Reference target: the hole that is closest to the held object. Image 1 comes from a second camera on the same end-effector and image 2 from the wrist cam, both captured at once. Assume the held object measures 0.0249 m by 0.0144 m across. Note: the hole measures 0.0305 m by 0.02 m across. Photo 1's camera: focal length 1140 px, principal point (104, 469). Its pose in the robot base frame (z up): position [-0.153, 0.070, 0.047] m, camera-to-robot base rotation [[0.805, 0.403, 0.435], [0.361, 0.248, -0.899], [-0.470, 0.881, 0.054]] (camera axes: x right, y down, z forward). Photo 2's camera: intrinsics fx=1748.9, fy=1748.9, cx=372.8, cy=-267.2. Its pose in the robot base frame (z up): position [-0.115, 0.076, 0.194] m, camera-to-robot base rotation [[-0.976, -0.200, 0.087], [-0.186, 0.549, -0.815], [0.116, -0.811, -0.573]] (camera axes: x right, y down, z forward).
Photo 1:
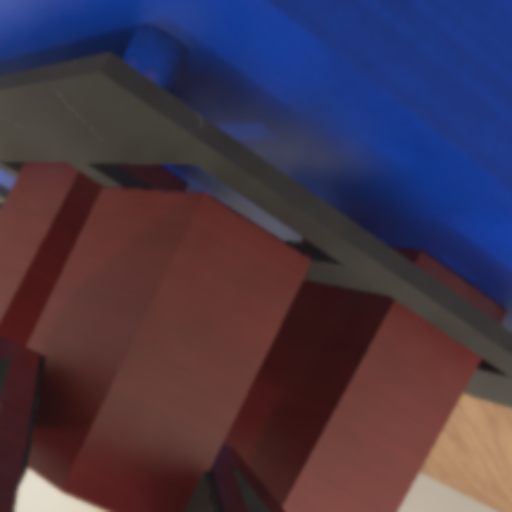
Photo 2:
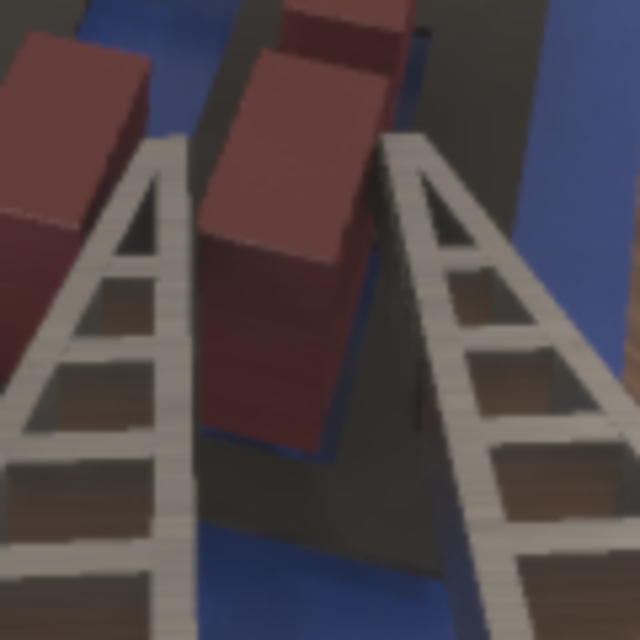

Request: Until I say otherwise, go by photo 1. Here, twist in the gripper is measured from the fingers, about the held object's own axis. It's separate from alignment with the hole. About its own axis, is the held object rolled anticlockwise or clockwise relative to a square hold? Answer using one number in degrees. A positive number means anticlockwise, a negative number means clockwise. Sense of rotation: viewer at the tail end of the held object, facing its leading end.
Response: -17.9

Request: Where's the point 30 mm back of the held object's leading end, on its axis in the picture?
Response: (82, 466)

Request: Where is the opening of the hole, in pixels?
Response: (205, 210)

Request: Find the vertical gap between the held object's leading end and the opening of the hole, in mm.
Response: 1.6 mm

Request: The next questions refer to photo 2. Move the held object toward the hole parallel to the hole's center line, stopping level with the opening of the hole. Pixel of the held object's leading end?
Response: (279, 350)

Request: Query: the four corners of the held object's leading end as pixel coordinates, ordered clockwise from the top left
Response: (249, 238), (367, 267), (315, 455), (185, 422)

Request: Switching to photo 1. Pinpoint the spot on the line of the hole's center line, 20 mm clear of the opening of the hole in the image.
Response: (120, 369)

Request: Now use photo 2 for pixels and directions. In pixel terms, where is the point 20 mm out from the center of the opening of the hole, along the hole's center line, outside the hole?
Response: (291, 212)

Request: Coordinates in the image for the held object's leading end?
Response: (280, 341)

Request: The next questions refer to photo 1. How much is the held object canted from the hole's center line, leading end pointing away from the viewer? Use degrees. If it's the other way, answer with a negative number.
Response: 0.3

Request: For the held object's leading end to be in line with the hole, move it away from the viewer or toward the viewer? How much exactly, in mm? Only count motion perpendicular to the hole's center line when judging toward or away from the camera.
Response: Away, 3.0 mm

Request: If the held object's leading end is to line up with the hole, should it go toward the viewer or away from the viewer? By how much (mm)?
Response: Away, 3.0 mm

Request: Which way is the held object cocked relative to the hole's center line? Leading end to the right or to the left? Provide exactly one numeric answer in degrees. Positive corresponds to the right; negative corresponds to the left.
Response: -2.2

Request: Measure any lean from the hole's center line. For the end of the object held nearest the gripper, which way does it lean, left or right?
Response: right

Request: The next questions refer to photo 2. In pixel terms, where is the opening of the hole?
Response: (275, 327)

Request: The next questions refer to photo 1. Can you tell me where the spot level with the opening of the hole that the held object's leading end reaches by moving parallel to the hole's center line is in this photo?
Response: (208, 206)

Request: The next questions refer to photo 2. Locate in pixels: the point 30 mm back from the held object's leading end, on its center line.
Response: (295, 164)

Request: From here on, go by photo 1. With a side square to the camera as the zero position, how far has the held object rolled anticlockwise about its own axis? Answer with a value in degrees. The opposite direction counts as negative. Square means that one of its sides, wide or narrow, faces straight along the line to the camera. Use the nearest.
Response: -26.5

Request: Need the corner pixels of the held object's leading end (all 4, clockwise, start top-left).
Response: (103, 185), (205, 190), (313, 258), (198, 242)

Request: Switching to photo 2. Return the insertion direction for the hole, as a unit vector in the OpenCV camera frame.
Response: [-0.12, 0.81, 0.57]

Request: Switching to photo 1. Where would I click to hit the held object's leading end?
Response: (202, 219)

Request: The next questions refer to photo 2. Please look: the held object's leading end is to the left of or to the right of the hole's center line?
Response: Right

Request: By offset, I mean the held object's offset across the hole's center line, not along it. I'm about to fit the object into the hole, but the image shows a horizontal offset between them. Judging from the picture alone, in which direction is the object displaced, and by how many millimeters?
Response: Right, 0.8 mm.

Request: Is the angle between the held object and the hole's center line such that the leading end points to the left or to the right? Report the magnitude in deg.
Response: Right, 2.0 degrees
